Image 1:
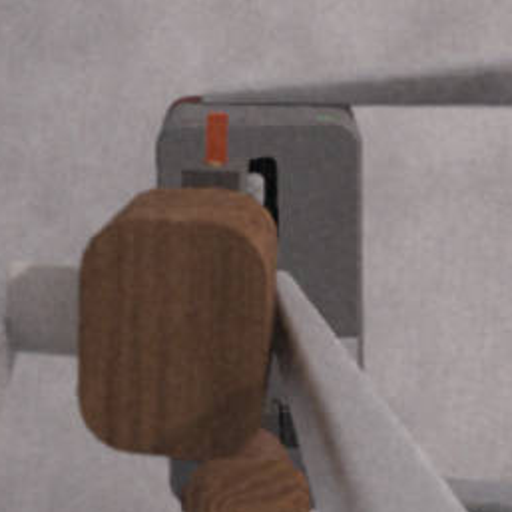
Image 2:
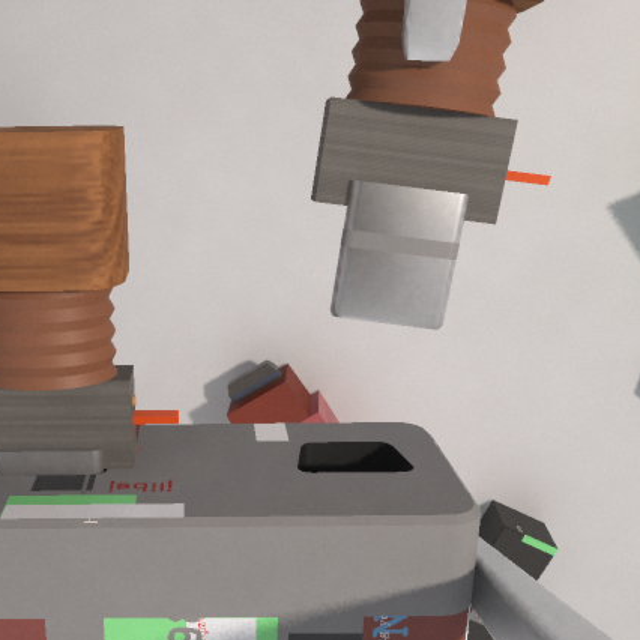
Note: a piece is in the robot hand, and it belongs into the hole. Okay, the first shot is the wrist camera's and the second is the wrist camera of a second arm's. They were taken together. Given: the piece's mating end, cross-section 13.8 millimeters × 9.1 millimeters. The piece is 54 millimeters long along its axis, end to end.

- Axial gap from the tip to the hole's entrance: 18.2 mm
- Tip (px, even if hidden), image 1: (228, 222)
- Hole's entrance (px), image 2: (351, 456)
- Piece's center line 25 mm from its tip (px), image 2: (419, 108)
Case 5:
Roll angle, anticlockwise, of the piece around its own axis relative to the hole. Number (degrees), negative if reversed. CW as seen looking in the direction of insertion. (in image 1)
-3
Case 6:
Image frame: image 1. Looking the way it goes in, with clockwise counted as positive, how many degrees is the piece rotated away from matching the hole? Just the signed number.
+3
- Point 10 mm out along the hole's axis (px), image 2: (354, 384)
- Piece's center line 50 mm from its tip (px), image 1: (177, 326)
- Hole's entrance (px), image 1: (244, 204)
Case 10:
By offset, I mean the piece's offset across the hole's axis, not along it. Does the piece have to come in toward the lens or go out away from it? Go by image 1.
out
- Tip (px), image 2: (381, 317)
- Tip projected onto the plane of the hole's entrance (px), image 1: (232, 184)
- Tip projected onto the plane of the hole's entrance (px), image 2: (372, 450)
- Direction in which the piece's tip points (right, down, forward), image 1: [0.16, -0.10, 0.98]
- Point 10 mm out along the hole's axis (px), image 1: (243, 225)
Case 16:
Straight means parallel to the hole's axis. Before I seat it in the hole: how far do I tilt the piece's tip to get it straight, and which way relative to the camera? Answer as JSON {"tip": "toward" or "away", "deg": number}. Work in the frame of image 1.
{"tip": "toward", "deg": 7}
